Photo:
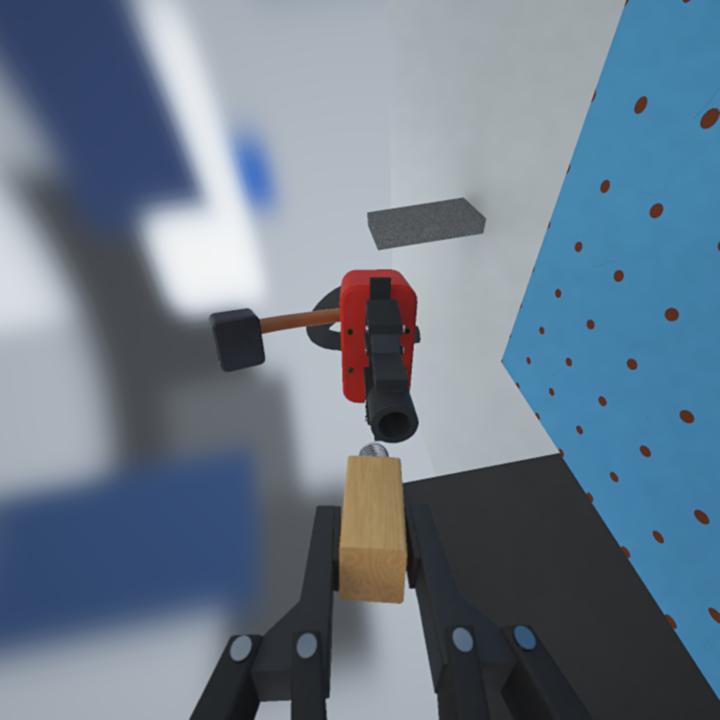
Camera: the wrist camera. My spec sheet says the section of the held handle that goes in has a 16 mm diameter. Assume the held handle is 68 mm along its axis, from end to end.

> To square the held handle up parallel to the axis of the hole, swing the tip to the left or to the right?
Left
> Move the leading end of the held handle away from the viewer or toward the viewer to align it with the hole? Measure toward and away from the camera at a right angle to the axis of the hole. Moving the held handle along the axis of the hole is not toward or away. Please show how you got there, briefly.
Tip at (373, 455), hole at (394, 425)
Gap along the axis ≈ 12.6 mm
Pushed straight in, it lands at (372, 439)
Its miss has a component of 10.4 px away from the viewer
Scale that way ≈ 1.44 px/mm
Offset = 10.4 / 1.44 = 7.2 mm
=> Toward
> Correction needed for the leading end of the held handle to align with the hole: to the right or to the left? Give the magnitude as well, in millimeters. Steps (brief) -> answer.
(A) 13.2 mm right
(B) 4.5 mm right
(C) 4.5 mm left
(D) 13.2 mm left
Tip at (373, 455), hole at (394, 425)
Gap along the axis ≈ 12.6 mm
Pushed straight in, it lands at (372, 439)
Its miss has a component of 24.5 px to the left
Scale that way ≈ 1.85 px/mm
Offset = 24.5 / 1.85 = 13.2 mm
=> A
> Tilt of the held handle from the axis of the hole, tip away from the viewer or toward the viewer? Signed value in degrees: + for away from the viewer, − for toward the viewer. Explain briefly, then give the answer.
If it were straight, the held handle would be seen about 44° from end-on
It's seen about 30° from end-on
Its tail end leans 44 - 30 = 14° toward the viewer, so its tip points away from the viewer
=> 14
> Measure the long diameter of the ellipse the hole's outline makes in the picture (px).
33
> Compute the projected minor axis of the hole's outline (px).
26
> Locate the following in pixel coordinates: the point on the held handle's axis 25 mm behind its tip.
(373, 486)
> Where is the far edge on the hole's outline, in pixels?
(396, 437)
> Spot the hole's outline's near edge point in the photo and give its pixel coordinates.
(392, 412)
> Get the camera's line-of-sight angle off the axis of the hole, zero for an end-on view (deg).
40
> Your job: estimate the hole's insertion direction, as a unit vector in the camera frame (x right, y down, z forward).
[-0.04, -0.46, 0.89]
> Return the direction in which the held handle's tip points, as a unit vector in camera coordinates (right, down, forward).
[0.05, -0.23, 0.97]
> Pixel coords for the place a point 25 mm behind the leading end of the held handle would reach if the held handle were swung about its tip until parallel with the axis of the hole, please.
(378, 497)
